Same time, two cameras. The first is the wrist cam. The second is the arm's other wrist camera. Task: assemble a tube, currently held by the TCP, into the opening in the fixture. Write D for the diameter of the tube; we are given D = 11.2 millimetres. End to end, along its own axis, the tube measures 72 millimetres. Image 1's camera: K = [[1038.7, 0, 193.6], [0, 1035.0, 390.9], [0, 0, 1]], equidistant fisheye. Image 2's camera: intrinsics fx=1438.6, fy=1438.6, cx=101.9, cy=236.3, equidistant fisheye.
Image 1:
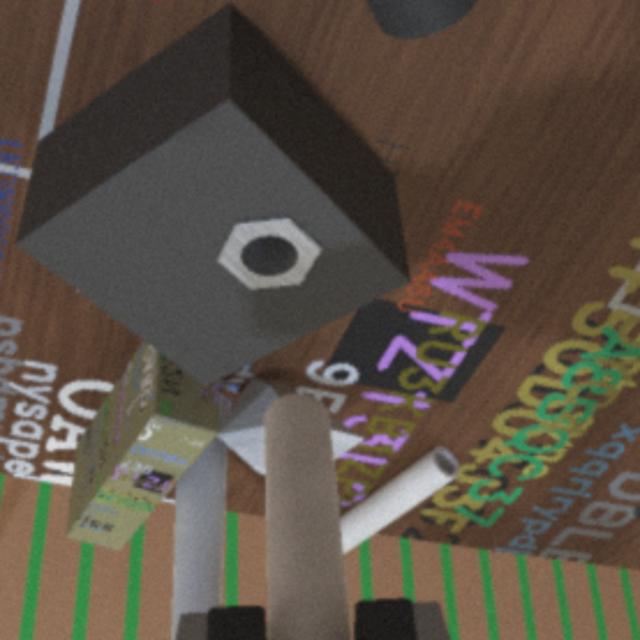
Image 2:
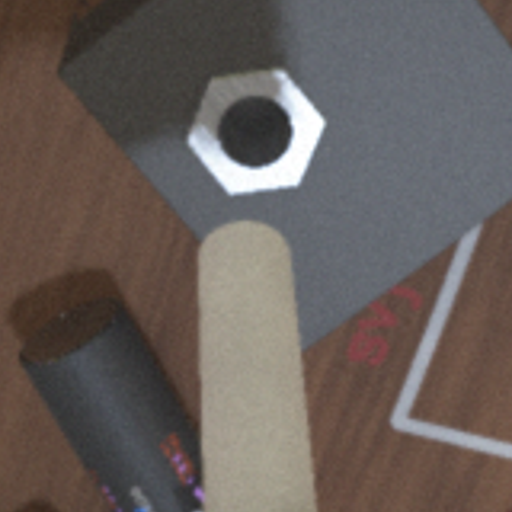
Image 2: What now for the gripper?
Swing the tube's tail end 3° right and 15° toward the camera, pivoting on its leading end. Shift the tube 4.5 mm right and 2.5 mm toward the camera. Then slide it straight in.
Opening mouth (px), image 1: [269, 256]
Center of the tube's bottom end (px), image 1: [296, 420]
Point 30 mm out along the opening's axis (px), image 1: [272, 372]
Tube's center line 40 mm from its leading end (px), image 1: [307, 593]
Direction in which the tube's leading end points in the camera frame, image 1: [0.04, -0.59, 0.81]
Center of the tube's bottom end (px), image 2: [244, 258]
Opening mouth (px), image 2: [255, 132]
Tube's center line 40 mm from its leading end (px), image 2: [258, 498]
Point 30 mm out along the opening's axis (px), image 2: [269, 197]
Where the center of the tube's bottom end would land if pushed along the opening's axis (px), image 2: [229, 153]
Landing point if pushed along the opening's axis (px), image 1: [289, 244]
